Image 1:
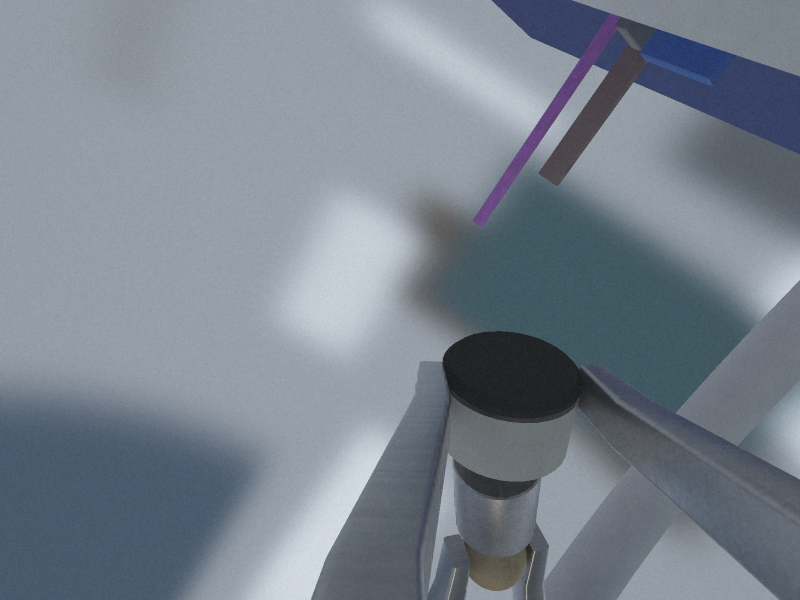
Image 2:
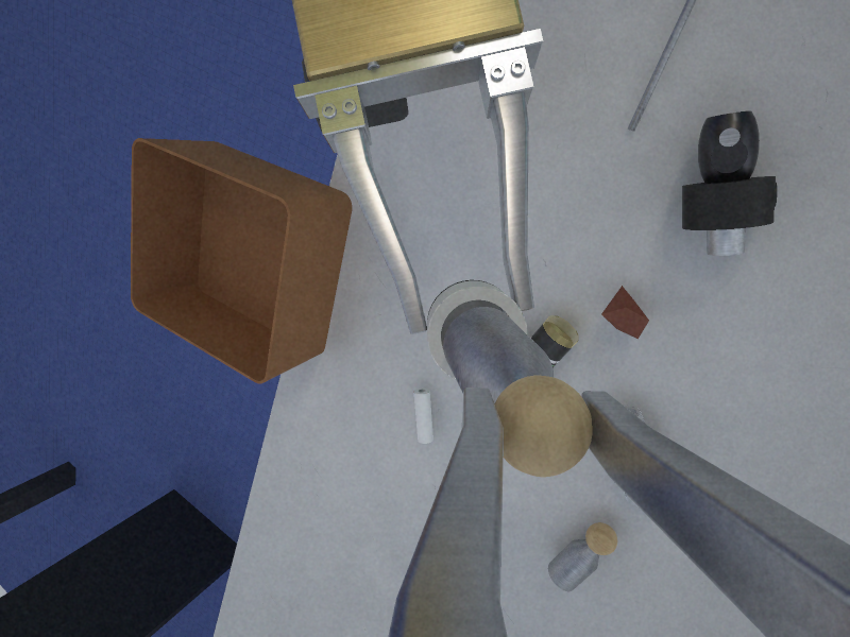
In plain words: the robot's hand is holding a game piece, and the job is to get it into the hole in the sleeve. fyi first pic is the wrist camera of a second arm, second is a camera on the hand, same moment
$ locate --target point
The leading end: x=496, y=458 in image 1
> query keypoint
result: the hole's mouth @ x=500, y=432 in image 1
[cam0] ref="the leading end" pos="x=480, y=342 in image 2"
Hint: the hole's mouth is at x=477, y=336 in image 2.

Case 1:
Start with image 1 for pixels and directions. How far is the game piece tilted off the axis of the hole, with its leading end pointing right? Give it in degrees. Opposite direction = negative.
-4
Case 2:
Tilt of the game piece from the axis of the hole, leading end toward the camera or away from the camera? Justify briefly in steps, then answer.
Leading end at x=496, y=458
50 mm back along its center line: x=493, y=545
If it were straight, that would be at x=480, y=567
The difference has a component of 23.4 px away from the camera
At about 2.57 px/mm, that's 23.4 / 2.57 = 9.1 mm
Its tail end leans asin(9.1 / 50) = 10° that way, so its leading end points toward the camera
=> toward
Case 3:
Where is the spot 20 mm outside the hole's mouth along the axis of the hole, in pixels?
x=493, y=483
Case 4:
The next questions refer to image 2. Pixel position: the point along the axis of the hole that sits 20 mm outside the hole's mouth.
x=484, y=349
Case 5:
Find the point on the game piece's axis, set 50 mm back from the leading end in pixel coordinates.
x=532, y=414
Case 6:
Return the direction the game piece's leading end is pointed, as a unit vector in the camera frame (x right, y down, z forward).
[-0.15, -0.31, 0.94]
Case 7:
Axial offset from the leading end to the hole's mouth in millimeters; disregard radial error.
9.8 mm
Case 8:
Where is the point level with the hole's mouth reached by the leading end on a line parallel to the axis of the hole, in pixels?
x=477, y=336
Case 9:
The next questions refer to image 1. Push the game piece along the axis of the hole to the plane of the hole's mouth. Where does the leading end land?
x=500, y=432
